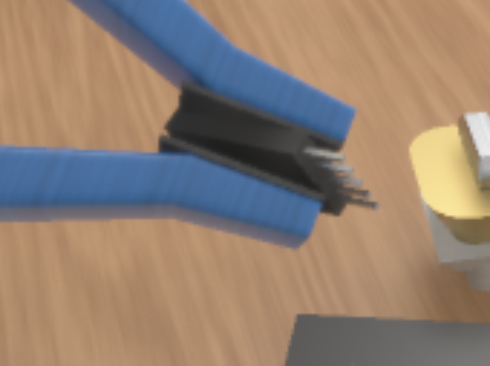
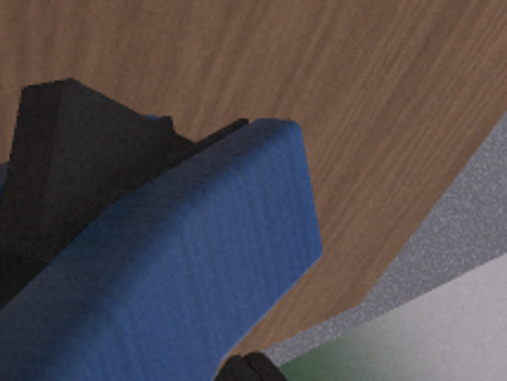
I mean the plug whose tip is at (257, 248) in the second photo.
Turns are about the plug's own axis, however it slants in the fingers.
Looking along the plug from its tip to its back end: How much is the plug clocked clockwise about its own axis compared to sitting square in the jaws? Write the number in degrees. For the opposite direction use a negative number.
16
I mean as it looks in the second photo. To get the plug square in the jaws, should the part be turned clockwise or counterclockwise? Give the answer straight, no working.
clockwise
